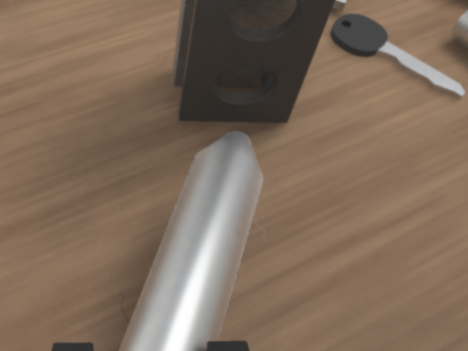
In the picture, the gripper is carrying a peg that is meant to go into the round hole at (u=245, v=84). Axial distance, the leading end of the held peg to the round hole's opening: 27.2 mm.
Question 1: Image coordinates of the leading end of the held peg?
(238, 138)
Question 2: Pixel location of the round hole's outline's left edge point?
(215, 89)
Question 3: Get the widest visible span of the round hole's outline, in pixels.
60
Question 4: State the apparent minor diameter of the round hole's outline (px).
38
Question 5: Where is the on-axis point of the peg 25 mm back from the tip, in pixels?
(211, 218)
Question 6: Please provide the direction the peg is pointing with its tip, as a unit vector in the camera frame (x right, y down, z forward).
[0.37, -0.68, 0.64]
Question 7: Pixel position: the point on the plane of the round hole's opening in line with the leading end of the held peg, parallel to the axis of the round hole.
(227, 64)
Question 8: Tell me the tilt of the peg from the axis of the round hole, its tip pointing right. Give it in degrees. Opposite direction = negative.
21
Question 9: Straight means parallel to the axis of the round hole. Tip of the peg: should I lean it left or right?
Left.
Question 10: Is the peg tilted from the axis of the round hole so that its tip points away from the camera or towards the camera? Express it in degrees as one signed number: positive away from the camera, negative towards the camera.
6
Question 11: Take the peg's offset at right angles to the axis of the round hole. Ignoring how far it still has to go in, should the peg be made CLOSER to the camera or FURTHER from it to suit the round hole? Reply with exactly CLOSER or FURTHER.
FURTHER
